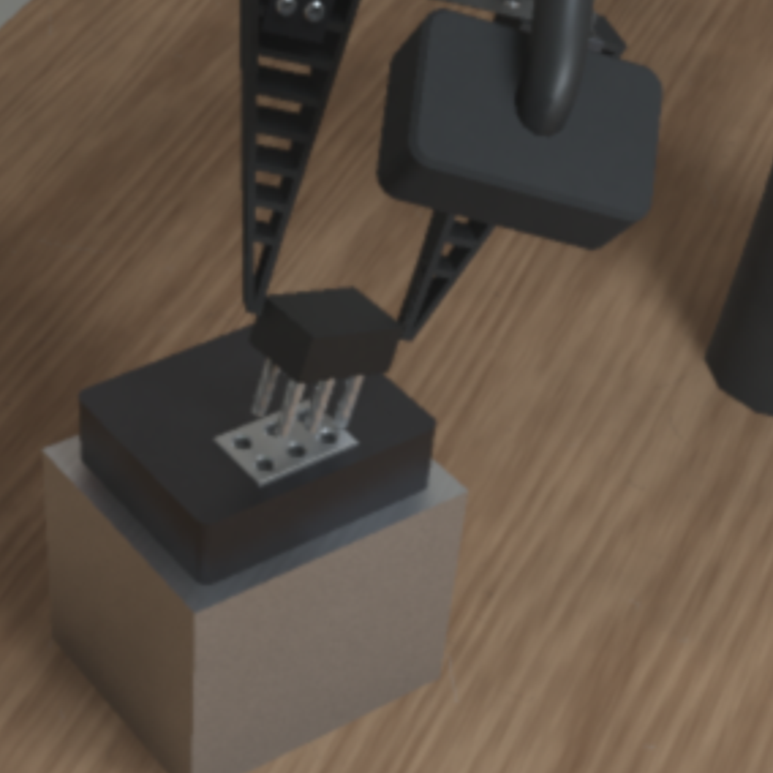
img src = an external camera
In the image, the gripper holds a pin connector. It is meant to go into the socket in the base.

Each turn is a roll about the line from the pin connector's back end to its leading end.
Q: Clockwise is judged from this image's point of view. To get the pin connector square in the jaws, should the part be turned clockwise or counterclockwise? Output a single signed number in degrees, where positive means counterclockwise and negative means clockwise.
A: -28.9

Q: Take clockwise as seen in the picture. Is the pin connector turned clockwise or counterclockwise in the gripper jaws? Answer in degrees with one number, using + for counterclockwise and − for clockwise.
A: 28.9

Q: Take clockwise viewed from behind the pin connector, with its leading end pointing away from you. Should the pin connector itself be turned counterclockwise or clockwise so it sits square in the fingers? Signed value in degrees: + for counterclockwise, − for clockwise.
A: -28.9
